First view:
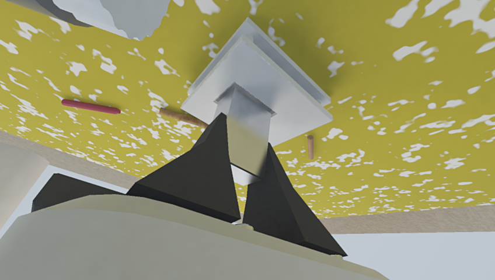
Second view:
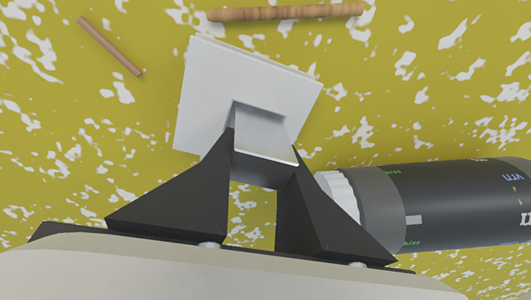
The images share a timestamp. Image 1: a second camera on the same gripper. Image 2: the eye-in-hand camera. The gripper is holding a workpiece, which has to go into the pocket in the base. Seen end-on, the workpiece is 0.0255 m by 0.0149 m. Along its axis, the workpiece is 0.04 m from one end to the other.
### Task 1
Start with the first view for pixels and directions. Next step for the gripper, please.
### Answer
It's lined up and straight, so push it straight in.
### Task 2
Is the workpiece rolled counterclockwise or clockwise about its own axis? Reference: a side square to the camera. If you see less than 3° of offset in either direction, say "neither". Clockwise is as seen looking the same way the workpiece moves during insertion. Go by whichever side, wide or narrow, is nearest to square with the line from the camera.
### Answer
clockwise
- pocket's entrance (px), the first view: (245, 107)
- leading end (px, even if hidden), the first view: (245, 107)
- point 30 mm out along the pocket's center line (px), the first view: (236, 154)
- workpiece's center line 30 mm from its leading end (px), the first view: (235, 154)
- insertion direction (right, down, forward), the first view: [0.16, -0.84, 0.53]
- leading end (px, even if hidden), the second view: (254, 125)
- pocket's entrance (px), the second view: (254, 124)
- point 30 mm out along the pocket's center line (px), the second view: (257, 156)
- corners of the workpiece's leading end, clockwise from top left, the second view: (236, 107), (280, 120), (271, 141), (229, 130)
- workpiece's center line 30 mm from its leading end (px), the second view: (259, 157)
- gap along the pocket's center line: 0.2 mm
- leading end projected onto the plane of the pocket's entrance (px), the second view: (254, 125)
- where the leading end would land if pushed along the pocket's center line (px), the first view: (245, 106)
